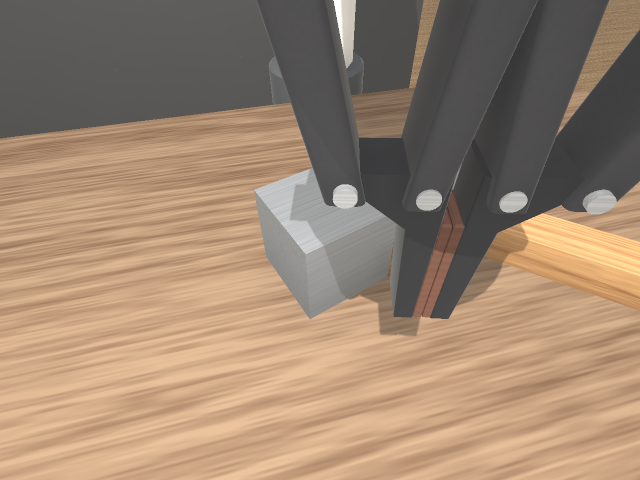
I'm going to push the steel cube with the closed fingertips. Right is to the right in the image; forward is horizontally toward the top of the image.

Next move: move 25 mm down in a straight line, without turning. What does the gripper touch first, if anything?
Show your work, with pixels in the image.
Path of the gripper's tip: [418, 298] to [404, 341]
Height above the table: 61 mm to 36 mm
Nothing is in the way.
Answer: Nothing
